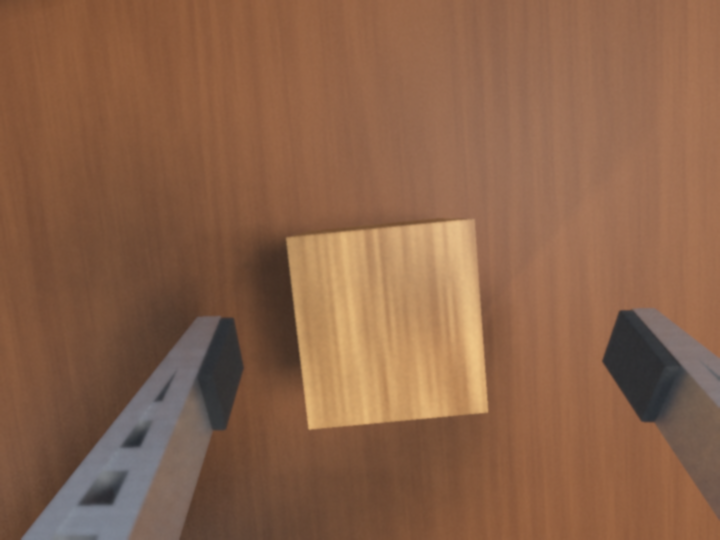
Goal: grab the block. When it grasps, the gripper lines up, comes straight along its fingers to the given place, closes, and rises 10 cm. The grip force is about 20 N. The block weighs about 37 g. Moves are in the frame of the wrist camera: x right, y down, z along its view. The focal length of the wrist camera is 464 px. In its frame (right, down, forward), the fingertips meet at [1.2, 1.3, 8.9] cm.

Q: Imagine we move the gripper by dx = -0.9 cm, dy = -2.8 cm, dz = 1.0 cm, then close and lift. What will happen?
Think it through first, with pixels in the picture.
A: Open fingertips: [210, 206] and [542, 199]
Their height above the table: 3.3 cm
Way in: clear.
The fingers overlap it by 1.3 cm from their tips.
Width at the pads: 3.6 cm
Once gripped, the pads press on it head-on.
Weight: about 37 g
Center of mass: [383, 306]
The pads can hold that.
Answer: It's held firmly, and lifts cleanly.

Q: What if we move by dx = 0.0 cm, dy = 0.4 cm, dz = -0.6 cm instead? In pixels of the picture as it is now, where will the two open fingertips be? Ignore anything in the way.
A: [231, 369] and [626, 362]

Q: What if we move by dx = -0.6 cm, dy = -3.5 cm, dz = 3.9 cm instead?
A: [253, 195] and [509, 190]

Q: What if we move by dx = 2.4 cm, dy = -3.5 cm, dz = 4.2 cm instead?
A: [362, 196] and [613, 191]

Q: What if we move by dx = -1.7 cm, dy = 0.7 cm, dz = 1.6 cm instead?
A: [181, 364] and [495, 358]
